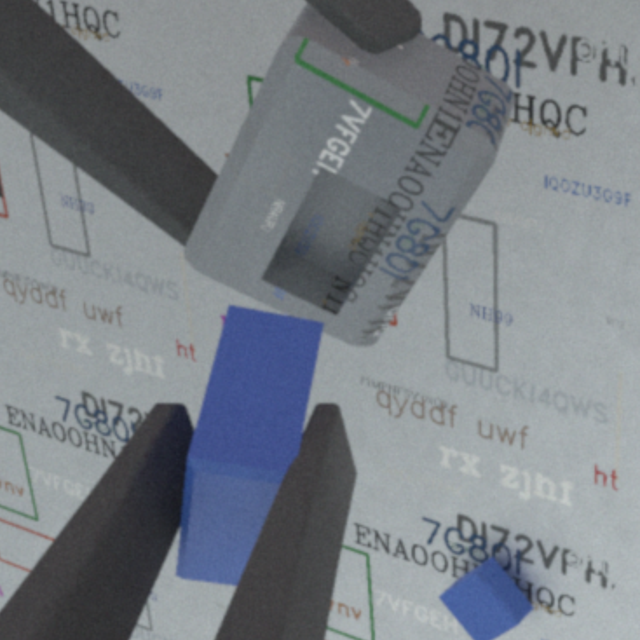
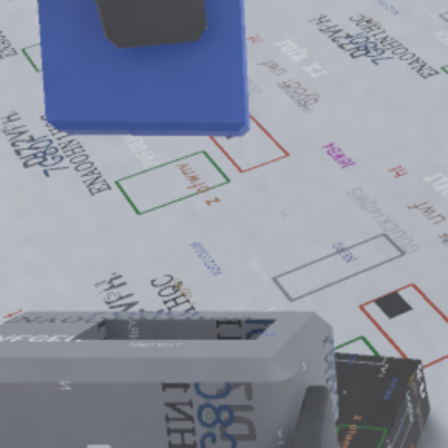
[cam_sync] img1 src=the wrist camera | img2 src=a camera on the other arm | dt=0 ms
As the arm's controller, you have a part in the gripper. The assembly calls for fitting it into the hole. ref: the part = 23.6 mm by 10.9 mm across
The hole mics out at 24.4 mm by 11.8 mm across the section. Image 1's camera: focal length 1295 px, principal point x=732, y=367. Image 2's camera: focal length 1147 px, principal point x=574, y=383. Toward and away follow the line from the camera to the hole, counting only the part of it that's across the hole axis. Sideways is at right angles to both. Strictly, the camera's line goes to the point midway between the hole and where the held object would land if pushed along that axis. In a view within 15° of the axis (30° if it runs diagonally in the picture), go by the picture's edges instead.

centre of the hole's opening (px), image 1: x=329, y=244
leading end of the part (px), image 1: x=268, y=371
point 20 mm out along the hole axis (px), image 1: x=284, y=340
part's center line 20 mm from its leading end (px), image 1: x=238, y=500
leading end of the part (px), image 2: x=153, y=133
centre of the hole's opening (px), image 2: x=177, y=329
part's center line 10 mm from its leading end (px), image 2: x=149, y=53
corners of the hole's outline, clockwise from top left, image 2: x=69, y=340, x=104, y=318, x=277, y=318, x=255, y=340
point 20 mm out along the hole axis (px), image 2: x=161, y=180
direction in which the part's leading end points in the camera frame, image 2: [0.01, 0.99, 0.14]
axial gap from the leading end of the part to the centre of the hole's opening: 26.1 mm
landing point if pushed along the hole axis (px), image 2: x=174, y=329
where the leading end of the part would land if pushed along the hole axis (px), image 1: x=328, y=242
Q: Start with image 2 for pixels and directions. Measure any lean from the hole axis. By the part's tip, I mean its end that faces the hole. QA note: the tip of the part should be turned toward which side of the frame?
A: Right
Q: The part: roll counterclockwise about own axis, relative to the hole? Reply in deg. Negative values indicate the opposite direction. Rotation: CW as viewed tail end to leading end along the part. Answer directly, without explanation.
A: 13
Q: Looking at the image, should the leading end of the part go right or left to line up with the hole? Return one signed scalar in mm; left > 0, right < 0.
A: -0.4
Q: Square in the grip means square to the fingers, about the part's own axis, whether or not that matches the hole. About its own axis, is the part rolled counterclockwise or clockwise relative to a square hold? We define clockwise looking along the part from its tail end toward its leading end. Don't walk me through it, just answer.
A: clockwise
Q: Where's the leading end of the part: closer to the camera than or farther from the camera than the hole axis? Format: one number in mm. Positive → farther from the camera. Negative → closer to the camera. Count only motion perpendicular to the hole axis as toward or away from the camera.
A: -0.1
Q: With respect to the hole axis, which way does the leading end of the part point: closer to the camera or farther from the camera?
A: closer
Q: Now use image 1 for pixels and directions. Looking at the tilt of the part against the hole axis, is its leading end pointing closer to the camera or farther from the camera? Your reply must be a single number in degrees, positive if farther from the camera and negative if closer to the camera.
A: 0
